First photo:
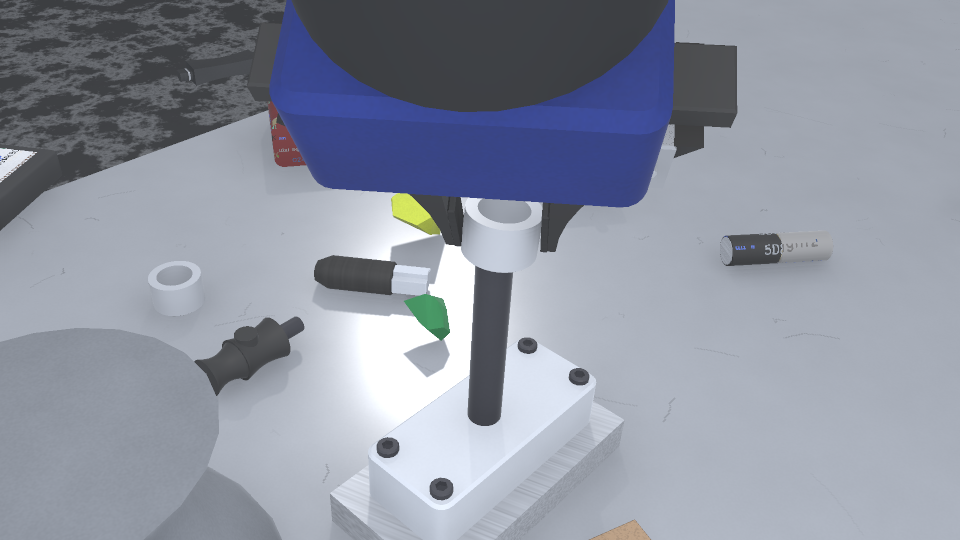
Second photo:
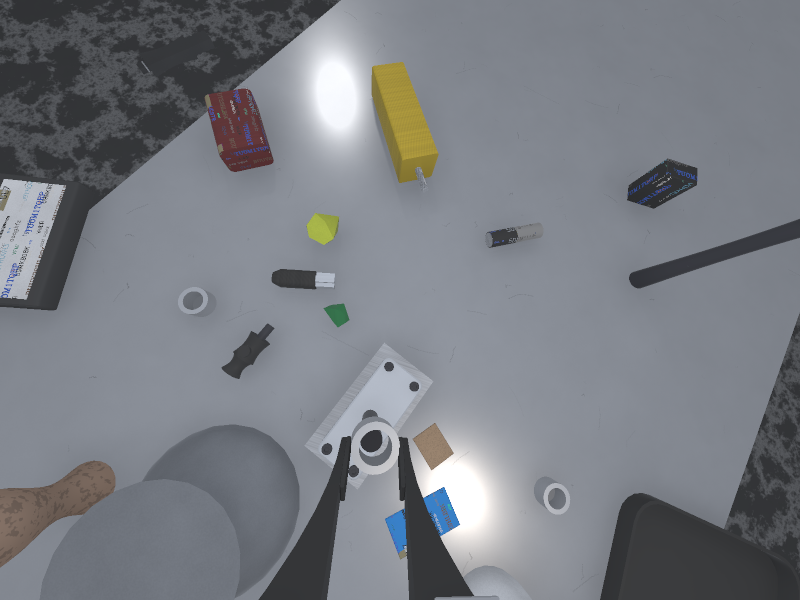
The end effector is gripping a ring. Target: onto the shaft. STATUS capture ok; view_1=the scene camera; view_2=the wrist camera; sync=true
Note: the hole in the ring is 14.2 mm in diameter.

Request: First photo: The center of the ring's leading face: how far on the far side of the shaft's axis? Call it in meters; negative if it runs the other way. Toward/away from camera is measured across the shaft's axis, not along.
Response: 0.0003

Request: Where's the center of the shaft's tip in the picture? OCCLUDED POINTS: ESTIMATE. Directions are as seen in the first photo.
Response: (495, 254)

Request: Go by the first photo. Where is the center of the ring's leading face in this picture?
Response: (498, 250)

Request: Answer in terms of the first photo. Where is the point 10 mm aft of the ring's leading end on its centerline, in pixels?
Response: (503, 219)

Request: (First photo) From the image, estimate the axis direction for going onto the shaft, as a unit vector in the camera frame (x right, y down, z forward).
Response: [-0.05, 0.81, 0.58]

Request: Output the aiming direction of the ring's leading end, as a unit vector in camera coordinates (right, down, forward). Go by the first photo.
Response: [-0.10, 0.80, 0.59]

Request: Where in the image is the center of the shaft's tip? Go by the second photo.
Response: (371, 440)

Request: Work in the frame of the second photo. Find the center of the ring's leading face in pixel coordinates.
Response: (373, 440)

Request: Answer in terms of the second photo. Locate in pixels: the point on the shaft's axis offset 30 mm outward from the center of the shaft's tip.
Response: (372, 459)

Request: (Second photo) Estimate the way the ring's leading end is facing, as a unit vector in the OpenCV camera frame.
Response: [-0.16, 0.21, 0.96]

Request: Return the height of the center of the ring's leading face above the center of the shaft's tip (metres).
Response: 0.0011

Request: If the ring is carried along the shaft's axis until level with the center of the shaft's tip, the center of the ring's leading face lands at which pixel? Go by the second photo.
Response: (373, 439)

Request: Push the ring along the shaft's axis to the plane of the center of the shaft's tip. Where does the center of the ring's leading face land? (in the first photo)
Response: (498, 253)

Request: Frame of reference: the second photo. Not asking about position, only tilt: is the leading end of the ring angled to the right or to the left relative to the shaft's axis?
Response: Left
